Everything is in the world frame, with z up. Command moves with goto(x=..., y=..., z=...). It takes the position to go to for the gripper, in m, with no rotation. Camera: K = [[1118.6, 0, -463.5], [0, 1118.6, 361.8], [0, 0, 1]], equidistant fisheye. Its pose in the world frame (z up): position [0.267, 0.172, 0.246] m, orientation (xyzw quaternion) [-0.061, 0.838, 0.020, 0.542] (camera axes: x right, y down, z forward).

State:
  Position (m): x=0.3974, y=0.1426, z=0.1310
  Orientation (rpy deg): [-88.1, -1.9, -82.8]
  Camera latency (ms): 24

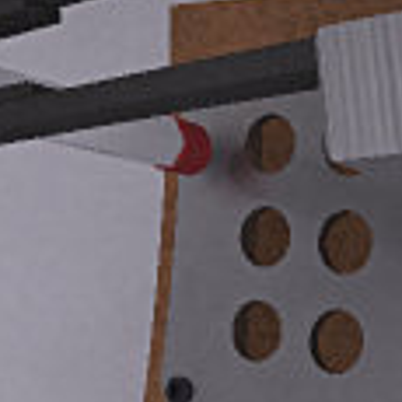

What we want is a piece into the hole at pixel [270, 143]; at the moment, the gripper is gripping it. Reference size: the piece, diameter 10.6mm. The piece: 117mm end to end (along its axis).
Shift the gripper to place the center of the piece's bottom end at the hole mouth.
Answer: goto(x=0.3818, y=0.1405, z=0.1260)
